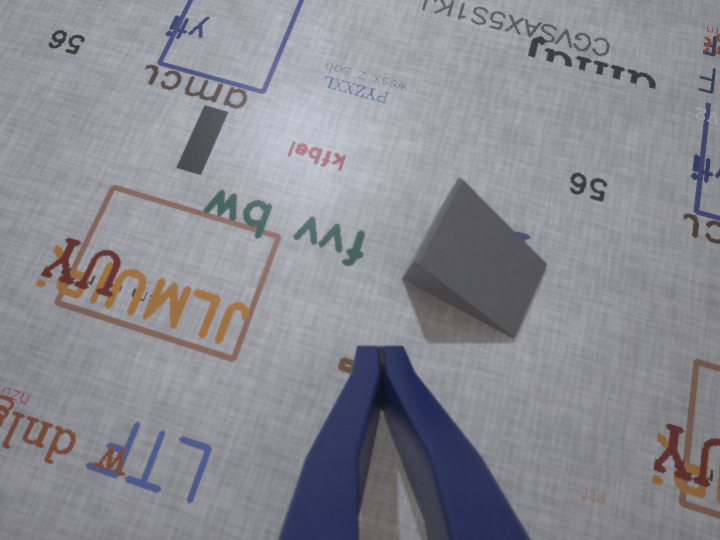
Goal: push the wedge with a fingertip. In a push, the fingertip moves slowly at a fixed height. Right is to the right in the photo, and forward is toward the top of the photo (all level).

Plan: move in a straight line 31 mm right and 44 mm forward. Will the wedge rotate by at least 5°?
Yes

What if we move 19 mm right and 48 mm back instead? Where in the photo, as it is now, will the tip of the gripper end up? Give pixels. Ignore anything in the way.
(426, 490)
